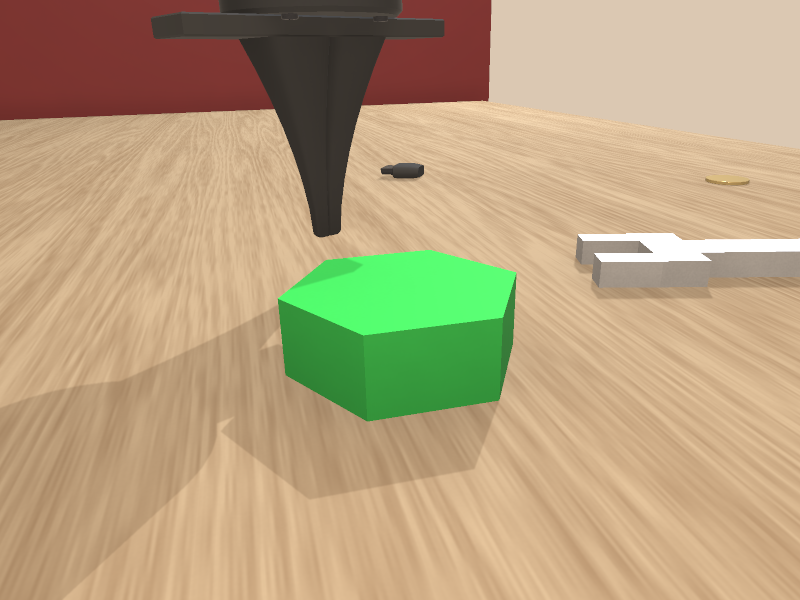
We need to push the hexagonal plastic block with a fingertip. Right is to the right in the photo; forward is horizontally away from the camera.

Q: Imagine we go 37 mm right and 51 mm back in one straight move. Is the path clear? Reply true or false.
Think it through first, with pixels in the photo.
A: Path of the gripper's tip: (327, 234) to (435, 279)
Height above the table: 17 mm to 17 mm
After 44 mm, a finger hits the hexagonal plastic block at (389, 254).
Answer: false
